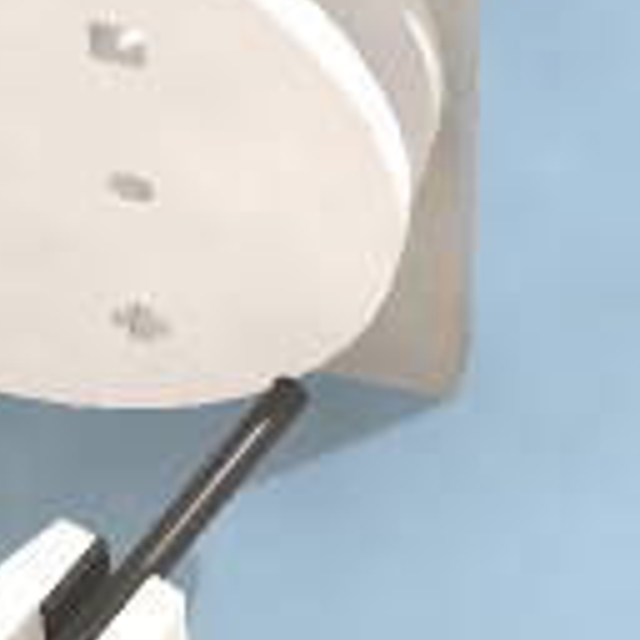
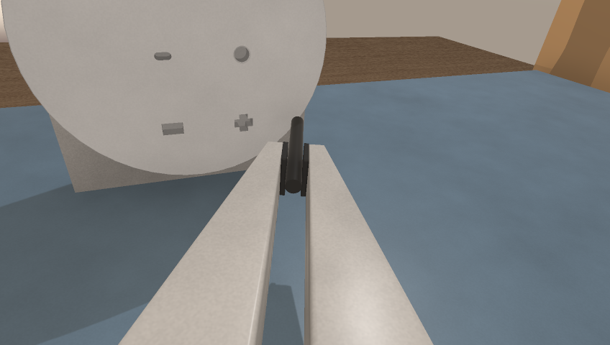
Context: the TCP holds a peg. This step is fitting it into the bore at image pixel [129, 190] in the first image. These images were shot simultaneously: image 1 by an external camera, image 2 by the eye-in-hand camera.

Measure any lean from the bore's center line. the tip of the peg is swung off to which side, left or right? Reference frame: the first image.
right
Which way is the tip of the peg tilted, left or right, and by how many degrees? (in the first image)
Right, 21 degrees
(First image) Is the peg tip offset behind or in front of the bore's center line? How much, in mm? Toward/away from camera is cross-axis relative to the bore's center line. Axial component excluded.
26.3 mm behind
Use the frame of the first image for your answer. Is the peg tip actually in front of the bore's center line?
no
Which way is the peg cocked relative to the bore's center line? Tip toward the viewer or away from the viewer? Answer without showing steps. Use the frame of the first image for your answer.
toward
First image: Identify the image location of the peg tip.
(293, 390)
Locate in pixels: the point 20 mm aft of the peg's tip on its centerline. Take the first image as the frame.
(216, 482)
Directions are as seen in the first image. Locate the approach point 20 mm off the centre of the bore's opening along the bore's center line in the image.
(91, 297)
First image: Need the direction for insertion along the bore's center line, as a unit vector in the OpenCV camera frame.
[0.22, -0.67, 0.71]
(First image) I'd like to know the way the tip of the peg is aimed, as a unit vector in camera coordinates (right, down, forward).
[0.56, -0.57, 0.60]
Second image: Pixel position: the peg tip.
(297, 122)
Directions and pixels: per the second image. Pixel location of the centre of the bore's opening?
(242, 54)
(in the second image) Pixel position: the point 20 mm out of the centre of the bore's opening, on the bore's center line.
(252, 66)
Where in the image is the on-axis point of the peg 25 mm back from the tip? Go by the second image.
(296, 144)
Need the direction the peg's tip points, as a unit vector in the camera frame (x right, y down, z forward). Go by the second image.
[0.01, -0.53, 0.85]
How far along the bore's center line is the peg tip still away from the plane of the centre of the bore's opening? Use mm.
7.2 mm
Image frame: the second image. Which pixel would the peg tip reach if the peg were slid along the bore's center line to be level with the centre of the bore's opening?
(292, 116)
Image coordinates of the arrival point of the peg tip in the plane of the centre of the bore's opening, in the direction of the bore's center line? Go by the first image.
(304, 351)
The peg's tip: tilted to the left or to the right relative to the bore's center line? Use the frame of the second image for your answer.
right
